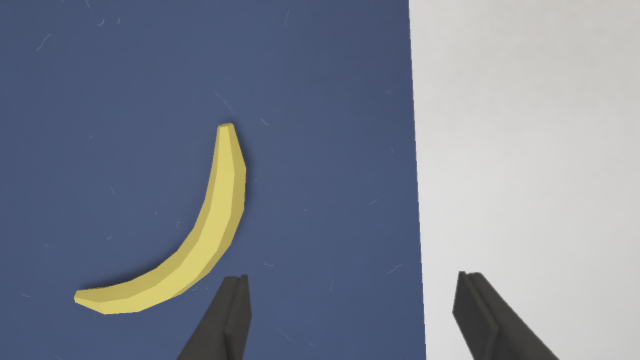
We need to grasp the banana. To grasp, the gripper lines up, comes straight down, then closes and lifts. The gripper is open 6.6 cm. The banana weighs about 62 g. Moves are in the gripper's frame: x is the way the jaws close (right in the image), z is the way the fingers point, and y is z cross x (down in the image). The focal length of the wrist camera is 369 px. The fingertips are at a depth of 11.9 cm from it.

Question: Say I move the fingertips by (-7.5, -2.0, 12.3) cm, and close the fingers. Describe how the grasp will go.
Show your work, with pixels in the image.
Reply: Open fingertips: (158, 133) and (266, 131)
Their height above the table: 0.3 cm
Way in: clear.
The fingers overlap it by 1.0 cm from their tips.
Width at the pads: 1.4 cm
Once gripped, the pads press on it about 15° from head-on.
Weight: about 62 g
Center of mass: (181, 252), 8.8 cm horizontally from the middle of where it's gripped
The pads can hold that.
Answer: It's held firmly, and lifts cleanly.
